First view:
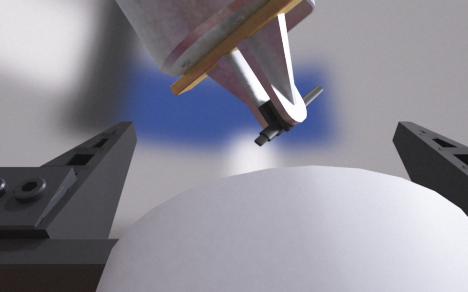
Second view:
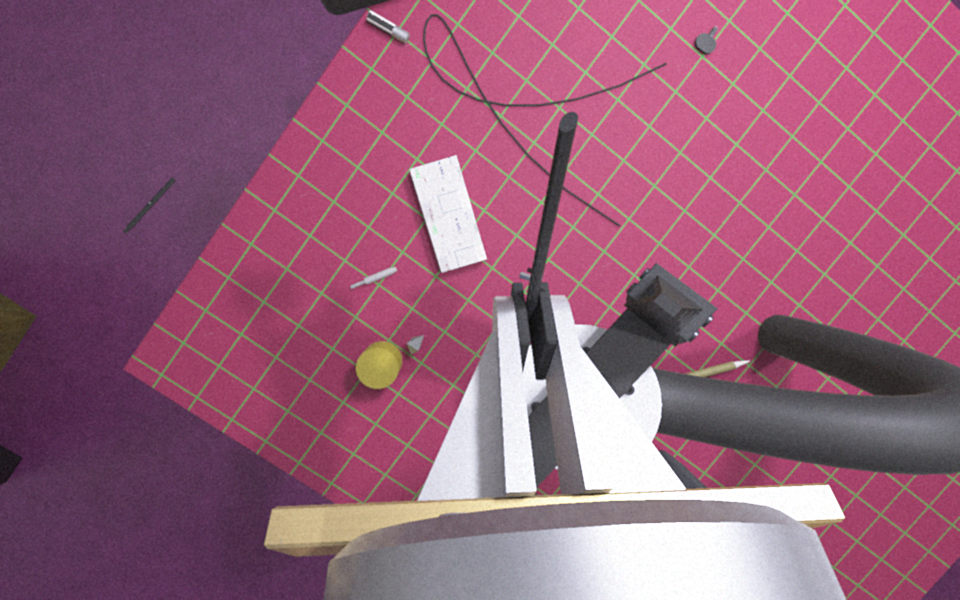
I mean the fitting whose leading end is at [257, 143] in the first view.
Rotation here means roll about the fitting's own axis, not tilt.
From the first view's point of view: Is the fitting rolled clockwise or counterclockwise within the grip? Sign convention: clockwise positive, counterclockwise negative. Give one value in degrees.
-25
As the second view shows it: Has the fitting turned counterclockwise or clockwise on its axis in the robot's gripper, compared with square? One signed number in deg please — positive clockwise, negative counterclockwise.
+25
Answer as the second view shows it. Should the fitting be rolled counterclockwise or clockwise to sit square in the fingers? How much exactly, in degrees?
25° counterclockwise
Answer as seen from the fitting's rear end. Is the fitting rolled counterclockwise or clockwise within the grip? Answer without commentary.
clockwise
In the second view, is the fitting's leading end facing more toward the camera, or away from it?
away
